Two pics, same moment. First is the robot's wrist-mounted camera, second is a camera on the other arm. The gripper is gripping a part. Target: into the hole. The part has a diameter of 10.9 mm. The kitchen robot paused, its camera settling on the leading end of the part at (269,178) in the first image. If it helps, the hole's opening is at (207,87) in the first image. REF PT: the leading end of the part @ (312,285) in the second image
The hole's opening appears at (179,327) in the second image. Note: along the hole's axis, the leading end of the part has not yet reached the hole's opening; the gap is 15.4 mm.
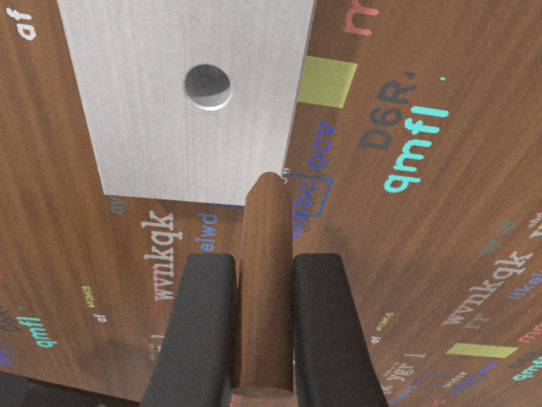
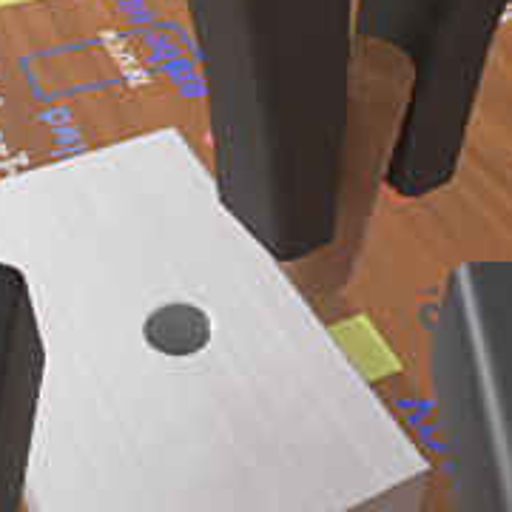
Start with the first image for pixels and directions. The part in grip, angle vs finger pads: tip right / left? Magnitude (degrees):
right, 2°
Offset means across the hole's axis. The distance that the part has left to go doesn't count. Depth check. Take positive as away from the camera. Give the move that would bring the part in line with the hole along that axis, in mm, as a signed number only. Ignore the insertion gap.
-13.5
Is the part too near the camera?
No
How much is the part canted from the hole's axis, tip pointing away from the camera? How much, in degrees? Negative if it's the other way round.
-10
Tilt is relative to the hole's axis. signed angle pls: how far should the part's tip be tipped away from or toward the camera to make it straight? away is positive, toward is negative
+10°
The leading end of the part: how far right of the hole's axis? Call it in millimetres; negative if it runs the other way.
16.5
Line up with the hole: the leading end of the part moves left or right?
left
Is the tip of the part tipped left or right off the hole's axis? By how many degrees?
right, 1°
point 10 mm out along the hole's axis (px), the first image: (202,110)
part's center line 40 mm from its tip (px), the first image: (262,352)
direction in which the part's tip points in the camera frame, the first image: [0.04, -0.82, 0.58]
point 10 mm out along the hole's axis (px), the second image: (177,286)
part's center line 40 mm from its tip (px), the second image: (358,106)
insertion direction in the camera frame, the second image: [-0.01, 0.77, 0.64]
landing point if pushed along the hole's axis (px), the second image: (306,348)
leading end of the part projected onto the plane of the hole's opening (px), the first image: (269,140)
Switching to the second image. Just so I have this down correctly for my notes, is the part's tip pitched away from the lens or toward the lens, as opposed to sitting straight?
Away
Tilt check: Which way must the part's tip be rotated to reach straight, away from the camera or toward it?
The tip must be rotated 9° toward the camera.
